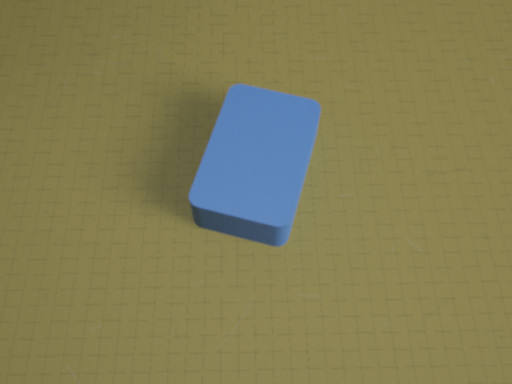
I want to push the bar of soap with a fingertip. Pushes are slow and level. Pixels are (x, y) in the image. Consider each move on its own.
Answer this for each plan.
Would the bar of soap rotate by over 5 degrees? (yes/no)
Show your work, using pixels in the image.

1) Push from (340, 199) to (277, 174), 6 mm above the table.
Center of mass: (257, 162)
Looking along the push, its line passes 1 mm right of the center of mass.
That leaves almost no lever to turn it.
Answer: no

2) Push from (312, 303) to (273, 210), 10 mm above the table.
Center of mass: (257, 162)
Looking along the push, its line passes 2 mm left of the center of mass.
That leaves almost no lever to turn it.
Answer: no

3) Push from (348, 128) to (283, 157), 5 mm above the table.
Center of mass: (257, 162)
The line of the push goes through the center of mass.
The fingertip meets that side 43° from head-on, so it slides along it, and the force ends up right of the center of mass.
That turns it counterclockwise.
Answer: yes

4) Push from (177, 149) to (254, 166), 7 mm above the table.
Center of mass: (257, 162)
The line of the push goes through the center of mass.
That leaves almost no lever to turn it.
Answer: no

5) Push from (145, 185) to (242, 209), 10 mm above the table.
Center of mass: (257, 162)
Looking along the push, its line passes 29 mm right of the center of mass.
Pushing on the right turns it counterclockwise.
Answer: yes

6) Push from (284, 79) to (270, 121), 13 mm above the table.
Center of mass: (257, 162)
The line of the push goes through the center of mass.
That leaves almost no lever to turn it.
Answer: no
